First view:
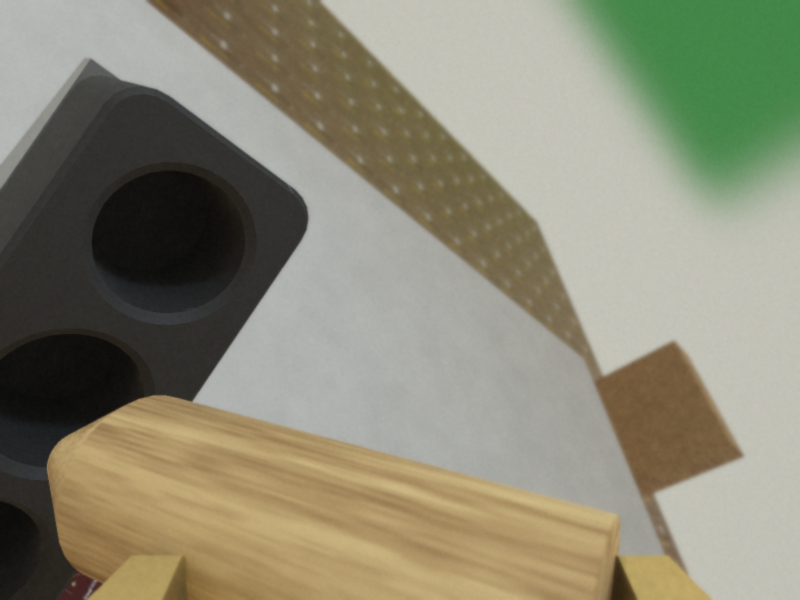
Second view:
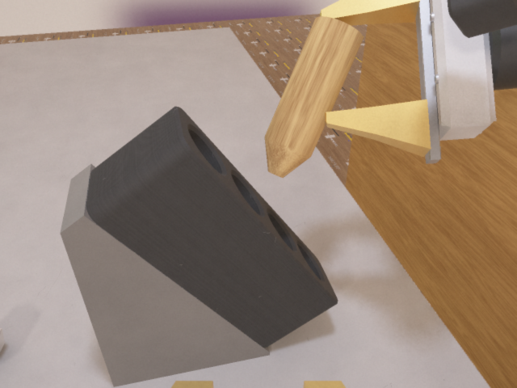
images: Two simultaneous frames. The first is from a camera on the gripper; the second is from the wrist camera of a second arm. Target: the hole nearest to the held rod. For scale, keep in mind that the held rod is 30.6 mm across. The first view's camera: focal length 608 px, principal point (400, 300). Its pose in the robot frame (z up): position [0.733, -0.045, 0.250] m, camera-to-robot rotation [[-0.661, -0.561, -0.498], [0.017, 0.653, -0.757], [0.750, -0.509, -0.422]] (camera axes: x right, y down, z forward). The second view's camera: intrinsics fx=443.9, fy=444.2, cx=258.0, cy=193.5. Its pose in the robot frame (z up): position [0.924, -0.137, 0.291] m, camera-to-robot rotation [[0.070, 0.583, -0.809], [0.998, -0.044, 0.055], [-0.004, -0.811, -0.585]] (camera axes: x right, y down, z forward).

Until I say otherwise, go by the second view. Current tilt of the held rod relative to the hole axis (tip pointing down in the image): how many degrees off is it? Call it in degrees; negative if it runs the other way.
31.4
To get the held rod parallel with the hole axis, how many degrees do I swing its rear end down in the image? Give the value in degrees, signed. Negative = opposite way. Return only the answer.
31.4
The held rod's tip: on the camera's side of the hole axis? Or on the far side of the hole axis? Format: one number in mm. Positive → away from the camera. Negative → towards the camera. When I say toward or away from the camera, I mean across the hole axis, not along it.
-0.1
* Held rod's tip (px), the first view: (73, 459)
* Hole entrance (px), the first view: (66, 406)
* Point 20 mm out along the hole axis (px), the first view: (75, 457)
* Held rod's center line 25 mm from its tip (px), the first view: (170, 495)
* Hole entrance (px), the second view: (248, 193)
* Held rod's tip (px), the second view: (275, 174)
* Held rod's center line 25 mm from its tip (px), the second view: (292, 136)
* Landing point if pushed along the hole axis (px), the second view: (248, 193)
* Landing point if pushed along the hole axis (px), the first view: (64, 407)
